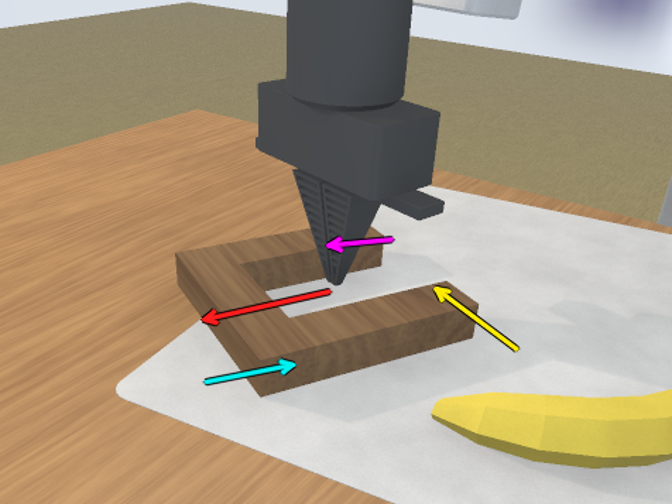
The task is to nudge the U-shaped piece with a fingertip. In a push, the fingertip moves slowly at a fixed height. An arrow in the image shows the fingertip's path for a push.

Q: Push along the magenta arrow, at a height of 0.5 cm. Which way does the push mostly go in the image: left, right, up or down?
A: left

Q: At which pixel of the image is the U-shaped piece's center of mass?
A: (302, 297)

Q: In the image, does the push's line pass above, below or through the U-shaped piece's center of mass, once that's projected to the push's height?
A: Above it

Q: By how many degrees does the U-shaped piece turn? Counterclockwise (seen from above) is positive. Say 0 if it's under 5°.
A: 12
